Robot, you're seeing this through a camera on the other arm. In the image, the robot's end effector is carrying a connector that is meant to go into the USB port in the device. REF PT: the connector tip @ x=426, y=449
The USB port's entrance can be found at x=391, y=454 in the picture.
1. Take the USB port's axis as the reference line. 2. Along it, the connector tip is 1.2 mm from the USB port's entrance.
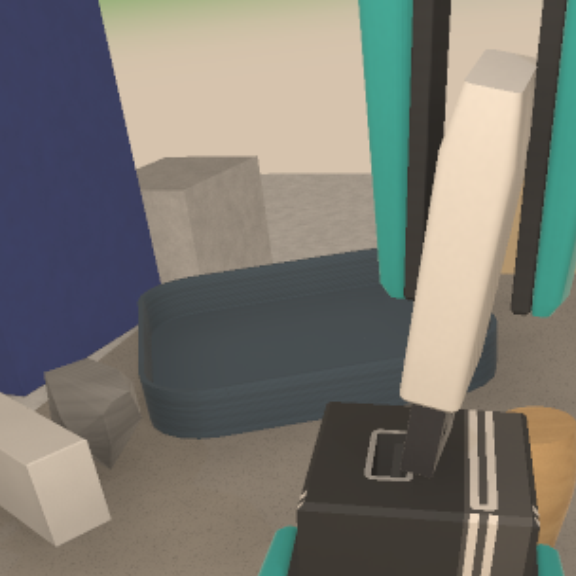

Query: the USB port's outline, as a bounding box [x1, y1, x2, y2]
[370, 432, 411, 478]
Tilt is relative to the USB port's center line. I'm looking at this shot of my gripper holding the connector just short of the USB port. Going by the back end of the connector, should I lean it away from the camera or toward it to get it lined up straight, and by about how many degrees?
Away from the camera, 9.8°
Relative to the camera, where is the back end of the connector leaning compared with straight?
Toward the camera
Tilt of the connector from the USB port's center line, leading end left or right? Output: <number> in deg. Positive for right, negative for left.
-5.2
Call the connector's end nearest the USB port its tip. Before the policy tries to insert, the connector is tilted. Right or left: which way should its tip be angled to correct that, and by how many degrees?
Right, 5.2 degrees
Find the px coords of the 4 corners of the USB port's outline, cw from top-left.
x=377, y=432, x=411, y=434, x=406, y=478, x=370, y=475
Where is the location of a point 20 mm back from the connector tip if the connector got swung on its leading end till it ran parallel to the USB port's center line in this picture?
x=437, y=307
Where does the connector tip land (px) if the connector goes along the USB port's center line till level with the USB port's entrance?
x=425, y=456
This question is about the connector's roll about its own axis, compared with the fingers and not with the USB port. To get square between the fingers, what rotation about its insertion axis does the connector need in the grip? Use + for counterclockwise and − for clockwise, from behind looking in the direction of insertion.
-7.1°
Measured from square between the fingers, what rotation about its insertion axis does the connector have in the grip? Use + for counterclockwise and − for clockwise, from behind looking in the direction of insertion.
7.1°
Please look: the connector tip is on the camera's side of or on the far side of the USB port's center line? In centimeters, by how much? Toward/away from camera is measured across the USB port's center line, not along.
0.01 cm to the camera's side
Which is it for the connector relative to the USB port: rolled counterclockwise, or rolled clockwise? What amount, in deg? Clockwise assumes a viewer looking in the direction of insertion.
11.3° clockwise
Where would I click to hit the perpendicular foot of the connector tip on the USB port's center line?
x=391, y=446
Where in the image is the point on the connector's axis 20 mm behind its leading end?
x=452, y=321
